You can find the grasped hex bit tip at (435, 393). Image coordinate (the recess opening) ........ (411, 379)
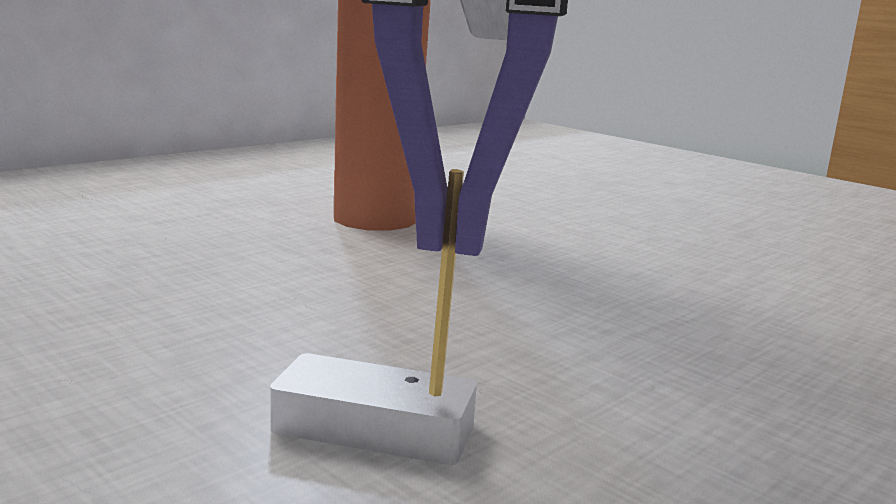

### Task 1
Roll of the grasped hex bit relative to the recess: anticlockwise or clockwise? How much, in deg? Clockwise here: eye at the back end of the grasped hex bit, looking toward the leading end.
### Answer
Can't tell exactly from this view: somewhere between 17° clockwise and 16° anticlockwise. A closer look or another angle would help.
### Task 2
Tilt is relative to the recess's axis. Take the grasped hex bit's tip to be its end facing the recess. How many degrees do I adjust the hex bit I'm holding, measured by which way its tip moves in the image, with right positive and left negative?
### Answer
2°
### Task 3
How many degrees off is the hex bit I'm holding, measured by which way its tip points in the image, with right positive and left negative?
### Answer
-2°
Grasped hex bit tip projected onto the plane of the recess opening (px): (434, 405)
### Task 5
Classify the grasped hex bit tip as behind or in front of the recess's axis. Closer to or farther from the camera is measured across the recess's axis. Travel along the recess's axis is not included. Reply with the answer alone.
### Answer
In front
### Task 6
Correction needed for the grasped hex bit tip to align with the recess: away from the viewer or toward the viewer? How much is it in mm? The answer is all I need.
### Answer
20 mm away
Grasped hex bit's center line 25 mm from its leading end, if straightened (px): (439, 330)
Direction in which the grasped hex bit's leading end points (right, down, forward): [-0.09, 0.93, 0.36]
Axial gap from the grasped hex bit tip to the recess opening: 5 mm
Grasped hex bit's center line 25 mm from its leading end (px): (441, 332)
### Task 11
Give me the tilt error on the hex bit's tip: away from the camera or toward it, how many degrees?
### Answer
Away from the camera, 4°
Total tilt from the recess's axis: 4°
